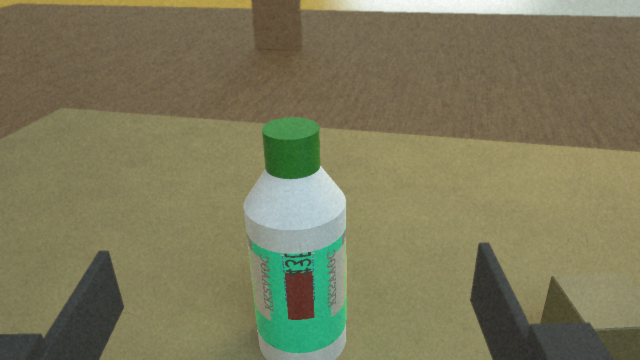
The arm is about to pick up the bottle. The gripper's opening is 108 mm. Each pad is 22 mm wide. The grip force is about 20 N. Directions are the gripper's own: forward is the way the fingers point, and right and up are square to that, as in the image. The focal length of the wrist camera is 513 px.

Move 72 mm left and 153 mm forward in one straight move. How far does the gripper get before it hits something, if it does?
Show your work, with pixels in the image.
Path of the gripper's tip: [294, 274] to [179, 104]
Height above the table: 137 mm to 137 mm
After 114 mm, a finger hits the bottle at [315, 132].
Answer: About 114 mm

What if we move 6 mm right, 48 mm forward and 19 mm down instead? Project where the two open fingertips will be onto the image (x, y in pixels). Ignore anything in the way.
[182, 238] and [450, 232]

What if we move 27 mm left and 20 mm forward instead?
[59, 241] and [377, 235]

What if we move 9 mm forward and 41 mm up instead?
[98, 144] and [481, 135]

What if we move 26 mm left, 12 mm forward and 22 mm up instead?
[30, 196] and [384, 188]

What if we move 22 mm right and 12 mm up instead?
[182, 244] and [553, 236]

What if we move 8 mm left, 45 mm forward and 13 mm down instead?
[143, 232] and [418, 226]

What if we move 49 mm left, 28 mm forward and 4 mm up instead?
[3, 221] and [312, 214]
